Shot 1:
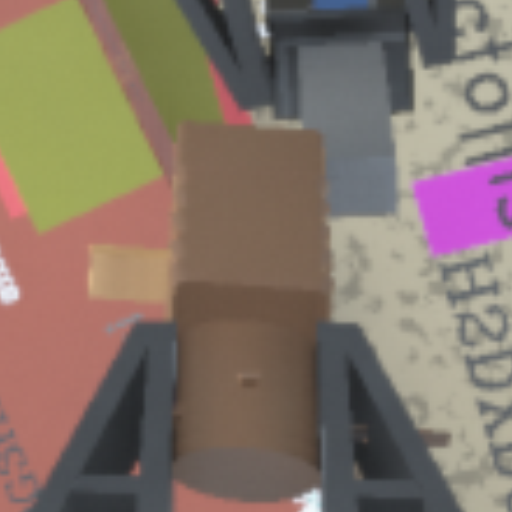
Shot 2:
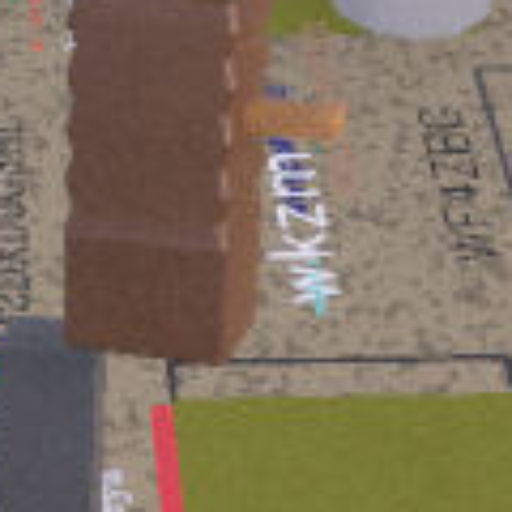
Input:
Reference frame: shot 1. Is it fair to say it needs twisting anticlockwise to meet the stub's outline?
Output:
Yes

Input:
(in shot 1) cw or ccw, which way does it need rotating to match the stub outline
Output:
ccw

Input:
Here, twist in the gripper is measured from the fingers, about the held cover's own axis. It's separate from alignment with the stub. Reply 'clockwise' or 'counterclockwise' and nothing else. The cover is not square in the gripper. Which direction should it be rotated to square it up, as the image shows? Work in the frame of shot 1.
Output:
counterclockwise

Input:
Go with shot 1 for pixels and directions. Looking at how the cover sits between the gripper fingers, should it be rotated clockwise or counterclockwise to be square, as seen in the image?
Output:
Counterclockwise

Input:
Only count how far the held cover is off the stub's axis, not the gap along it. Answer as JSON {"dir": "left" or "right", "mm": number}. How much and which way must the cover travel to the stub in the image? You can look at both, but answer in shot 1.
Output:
{"dir": "right", "mm": 9.2}

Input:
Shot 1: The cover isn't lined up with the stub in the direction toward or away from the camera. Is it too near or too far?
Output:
Too near

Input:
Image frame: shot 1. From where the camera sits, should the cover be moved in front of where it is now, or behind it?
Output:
behind
